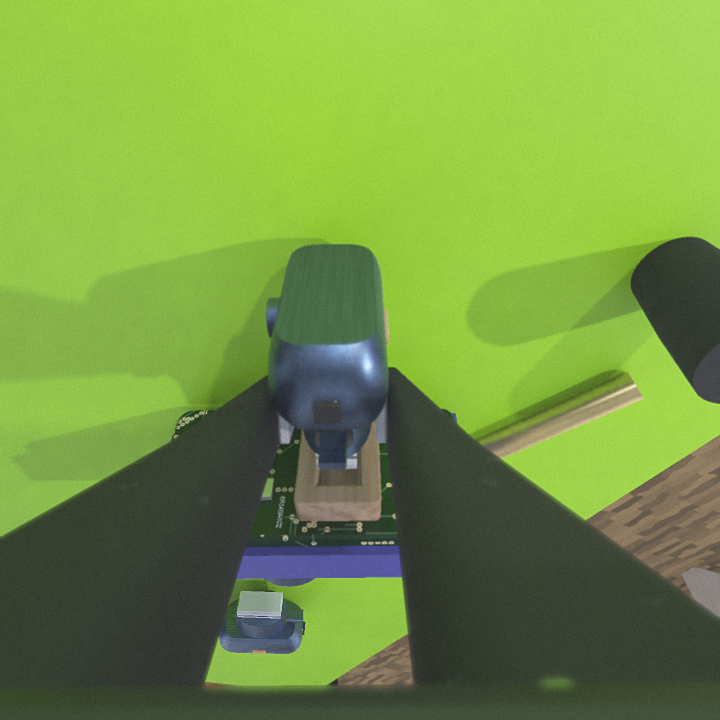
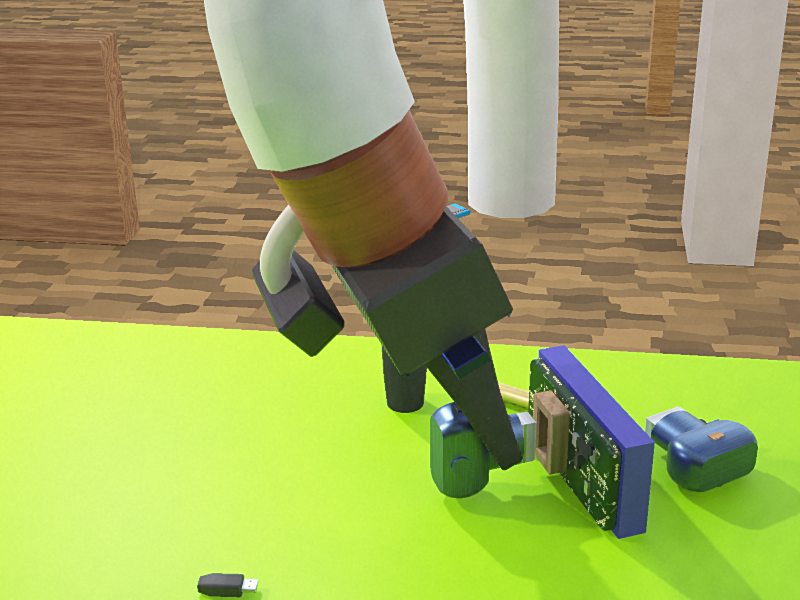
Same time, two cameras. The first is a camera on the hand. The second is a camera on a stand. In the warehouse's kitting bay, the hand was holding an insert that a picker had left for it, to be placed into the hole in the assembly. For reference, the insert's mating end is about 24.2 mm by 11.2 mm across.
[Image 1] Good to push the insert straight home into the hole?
Yes. It's lined up and straight, so slide it straight in.

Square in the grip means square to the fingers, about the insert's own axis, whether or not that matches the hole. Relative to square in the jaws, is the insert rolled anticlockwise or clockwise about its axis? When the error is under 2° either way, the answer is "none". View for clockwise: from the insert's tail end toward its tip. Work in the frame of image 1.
none
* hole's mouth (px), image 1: (339, 448)
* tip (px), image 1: (338, 436)
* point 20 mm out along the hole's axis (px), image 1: (336, 405)
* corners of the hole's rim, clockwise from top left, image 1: (322, 418), (358, 418), (358, 483), (317, 483)
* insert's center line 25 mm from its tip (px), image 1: (334, 378)
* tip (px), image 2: (531, 436)
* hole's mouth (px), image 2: (541, 434)
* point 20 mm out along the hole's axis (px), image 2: (507, 440)
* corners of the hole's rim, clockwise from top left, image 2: (538, 408), (547, 420), (545, 459), (536, 447)
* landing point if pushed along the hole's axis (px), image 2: (541, 434)
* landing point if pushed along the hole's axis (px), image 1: (339, 448)
